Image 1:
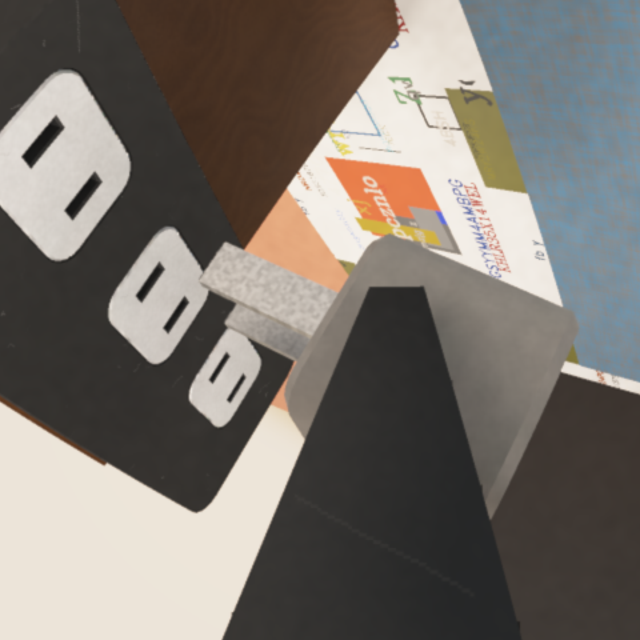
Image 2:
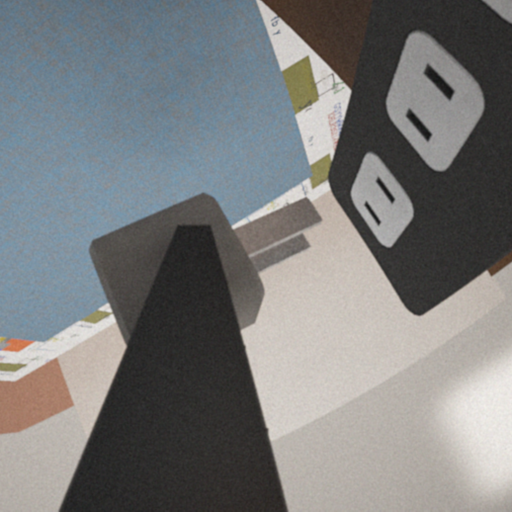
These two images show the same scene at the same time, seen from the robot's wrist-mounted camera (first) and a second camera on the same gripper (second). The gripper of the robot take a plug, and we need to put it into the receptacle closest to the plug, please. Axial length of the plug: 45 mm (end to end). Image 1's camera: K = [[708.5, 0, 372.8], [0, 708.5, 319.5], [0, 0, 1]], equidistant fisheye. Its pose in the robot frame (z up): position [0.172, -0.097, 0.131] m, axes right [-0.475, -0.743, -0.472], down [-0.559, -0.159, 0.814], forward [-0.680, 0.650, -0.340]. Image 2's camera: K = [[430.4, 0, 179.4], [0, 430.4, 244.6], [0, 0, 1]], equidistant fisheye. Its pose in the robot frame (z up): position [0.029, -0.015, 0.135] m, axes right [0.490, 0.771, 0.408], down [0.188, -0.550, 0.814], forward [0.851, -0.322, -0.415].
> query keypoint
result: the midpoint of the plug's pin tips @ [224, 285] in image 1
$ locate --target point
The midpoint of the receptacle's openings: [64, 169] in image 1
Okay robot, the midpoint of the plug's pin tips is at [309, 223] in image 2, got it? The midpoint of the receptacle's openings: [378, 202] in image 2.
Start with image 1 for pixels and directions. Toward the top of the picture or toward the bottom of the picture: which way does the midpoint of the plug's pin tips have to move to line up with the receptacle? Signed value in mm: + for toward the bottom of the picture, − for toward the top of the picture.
-5.9

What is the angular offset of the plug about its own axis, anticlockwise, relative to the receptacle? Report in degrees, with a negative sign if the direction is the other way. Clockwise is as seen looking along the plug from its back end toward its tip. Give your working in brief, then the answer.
Across its tip, its midline runs from [211, 304] to [236, 267]
Matched to the receptacle, that would run from [211, 304] to [236, 267]
So it's rolled about 0°
=> 0

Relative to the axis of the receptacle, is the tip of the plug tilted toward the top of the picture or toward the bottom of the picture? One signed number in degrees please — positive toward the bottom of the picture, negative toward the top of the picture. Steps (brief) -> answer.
Tip at [224, 285]
30 mm back along its center line: [422, 379]
If it were straight, that would be at [421, 374]
The difference has a component of 5.0 px toward the bottom of the picture
At about 8.18 px/mm, that's 5.0 / 8.18 = 0.6 mm
Its back end leans asin(0.6 / 30) = 1° that way, so its tip points toward the top of the picture
=> -1

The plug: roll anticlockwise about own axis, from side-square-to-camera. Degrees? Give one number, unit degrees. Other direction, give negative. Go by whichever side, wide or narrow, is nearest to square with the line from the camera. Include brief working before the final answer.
Across its tip, its midline runs from [211, 304] to [236, 267]
Square to the camera, that would run from [214, 306] to [234, 265]
So it's rolled about 18° clockwise
=> -18

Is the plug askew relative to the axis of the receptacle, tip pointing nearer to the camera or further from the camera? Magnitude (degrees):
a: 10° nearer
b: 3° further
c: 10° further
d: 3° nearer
d

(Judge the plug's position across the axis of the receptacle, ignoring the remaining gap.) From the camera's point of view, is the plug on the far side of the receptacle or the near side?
The far side

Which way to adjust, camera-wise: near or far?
Near.
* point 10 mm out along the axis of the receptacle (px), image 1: [111, 189]
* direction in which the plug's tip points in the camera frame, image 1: [-0.88, -0.40, 0.26]
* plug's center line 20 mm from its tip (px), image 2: [228, 261]
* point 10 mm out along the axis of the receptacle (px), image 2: [349, 217]
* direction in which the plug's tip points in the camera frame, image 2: [0.91, -0.40, 0.11]
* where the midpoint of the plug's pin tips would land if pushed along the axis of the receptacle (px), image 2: [396, 179]
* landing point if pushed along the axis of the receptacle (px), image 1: [97, 228]

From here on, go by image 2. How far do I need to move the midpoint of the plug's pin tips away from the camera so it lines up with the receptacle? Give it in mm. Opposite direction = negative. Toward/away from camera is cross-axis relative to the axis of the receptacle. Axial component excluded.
12.9

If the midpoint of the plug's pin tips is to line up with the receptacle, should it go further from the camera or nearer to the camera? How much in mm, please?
further, 12.9 mm

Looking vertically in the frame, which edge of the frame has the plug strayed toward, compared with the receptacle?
The top edge

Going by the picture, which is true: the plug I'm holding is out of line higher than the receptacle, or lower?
higher
